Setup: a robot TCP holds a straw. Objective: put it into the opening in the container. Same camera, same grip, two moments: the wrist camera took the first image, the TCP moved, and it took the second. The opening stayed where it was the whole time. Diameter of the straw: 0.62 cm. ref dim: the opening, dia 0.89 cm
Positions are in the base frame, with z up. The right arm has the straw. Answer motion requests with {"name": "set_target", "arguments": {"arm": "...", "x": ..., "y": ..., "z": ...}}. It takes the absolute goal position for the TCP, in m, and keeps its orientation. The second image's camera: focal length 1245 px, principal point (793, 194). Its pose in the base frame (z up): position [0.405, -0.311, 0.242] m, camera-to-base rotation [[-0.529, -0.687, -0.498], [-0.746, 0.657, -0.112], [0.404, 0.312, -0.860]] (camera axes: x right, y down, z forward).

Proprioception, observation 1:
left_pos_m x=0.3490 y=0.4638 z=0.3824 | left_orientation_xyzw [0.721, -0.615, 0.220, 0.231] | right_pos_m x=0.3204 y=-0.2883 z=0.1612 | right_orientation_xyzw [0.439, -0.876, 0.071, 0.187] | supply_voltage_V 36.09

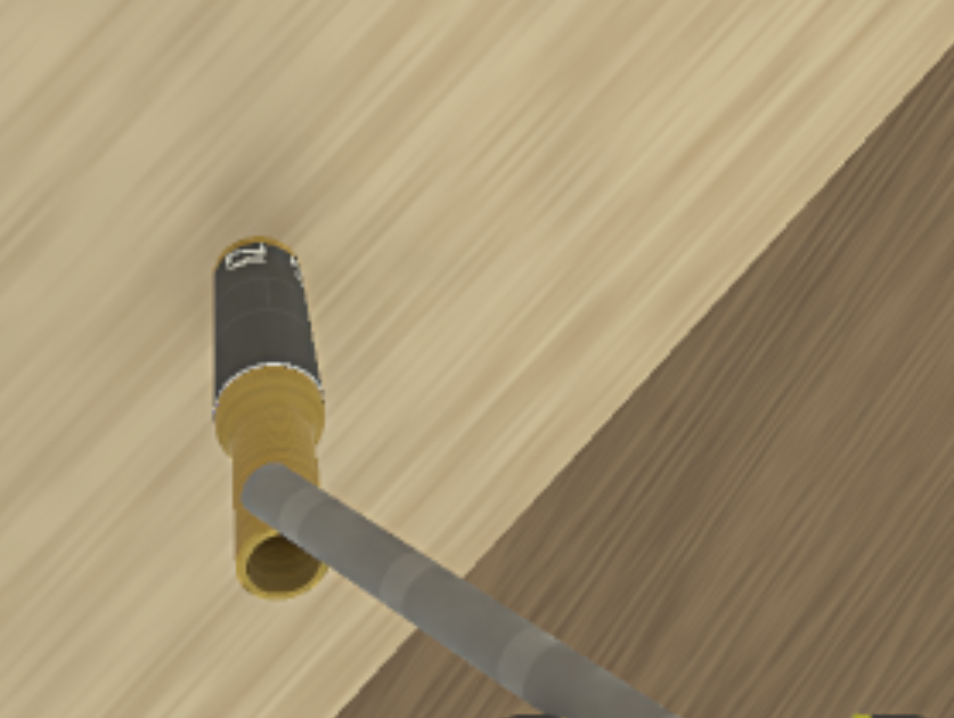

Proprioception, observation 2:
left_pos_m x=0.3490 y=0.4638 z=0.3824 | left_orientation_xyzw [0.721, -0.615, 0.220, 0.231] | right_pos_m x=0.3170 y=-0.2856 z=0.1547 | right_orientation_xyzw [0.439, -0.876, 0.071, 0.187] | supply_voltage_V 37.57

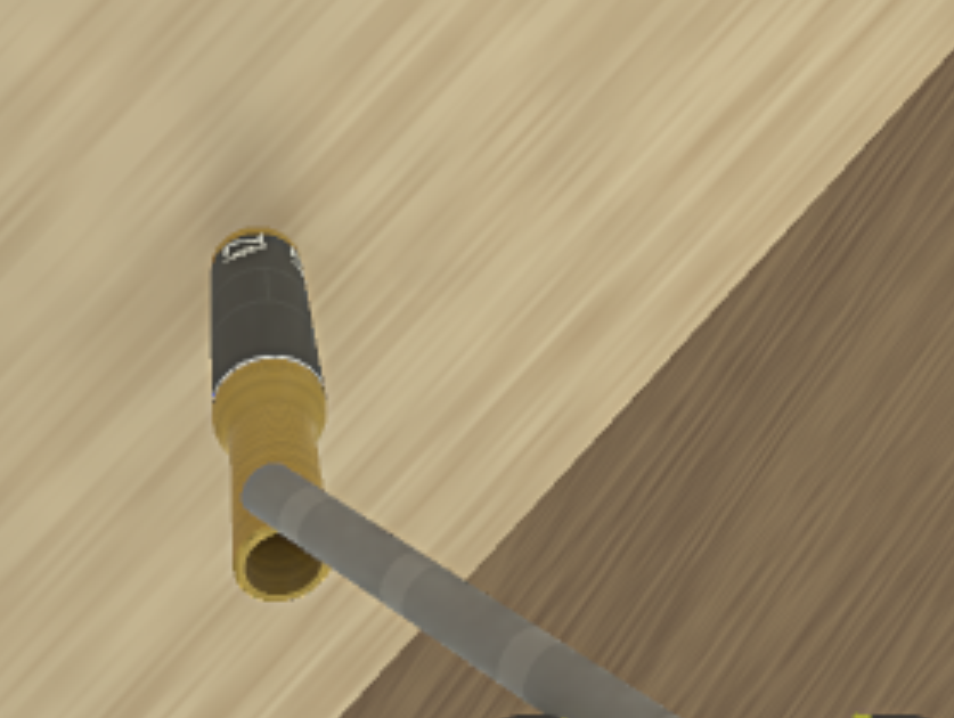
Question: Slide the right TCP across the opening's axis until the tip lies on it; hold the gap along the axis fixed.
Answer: {"name": "set_target", "arguments": {"arm": "right", "x": 0.3063, "y": -0.2786, "z": 0.1547}}
